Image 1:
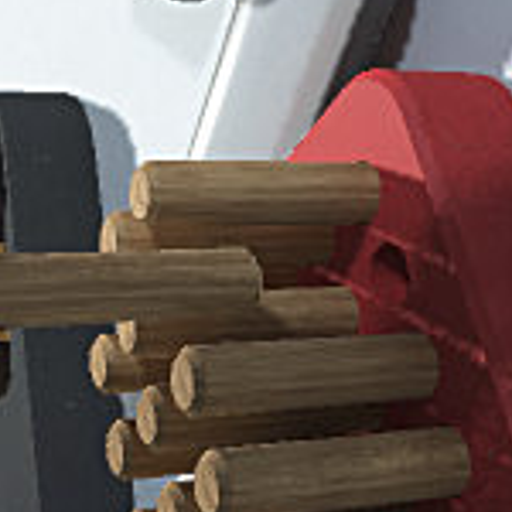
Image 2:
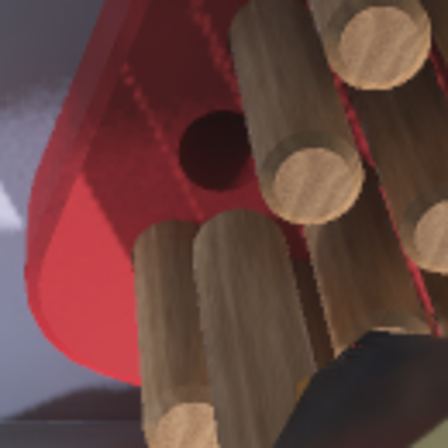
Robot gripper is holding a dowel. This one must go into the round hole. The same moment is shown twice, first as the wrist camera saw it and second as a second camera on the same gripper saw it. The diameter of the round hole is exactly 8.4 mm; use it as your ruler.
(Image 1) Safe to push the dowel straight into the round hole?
Yes. It's lined up and straight, so push it straight in.
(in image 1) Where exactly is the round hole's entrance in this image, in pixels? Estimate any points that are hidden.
(388,276)
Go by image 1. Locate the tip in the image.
(250,281)
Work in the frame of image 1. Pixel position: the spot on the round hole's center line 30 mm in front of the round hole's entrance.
(168,284)
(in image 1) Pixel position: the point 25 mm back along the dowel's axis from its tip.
(48,289)
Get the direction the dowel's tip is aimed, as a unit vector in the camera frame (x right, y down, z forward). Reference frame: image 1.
[0.93, -0.05, 0.36]
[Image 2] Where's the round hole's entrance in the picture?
(222,151)
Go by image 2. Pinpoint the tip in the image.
(238,246)
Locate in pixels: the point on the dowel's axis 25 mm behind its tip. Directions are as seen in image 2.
(267,401)
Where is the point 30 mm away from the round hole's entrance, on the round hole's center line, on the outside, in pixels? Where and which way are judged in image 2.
(249,306)
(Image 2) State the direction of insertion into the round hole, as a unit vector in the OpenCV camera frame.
[-0.08, -0.50, 0.86]
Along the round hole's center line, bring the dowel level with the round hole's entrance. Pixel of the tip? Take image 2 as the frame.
(222,152)
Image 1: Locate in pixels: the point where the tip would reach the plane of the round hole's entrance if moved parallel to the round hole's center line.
(388,276)
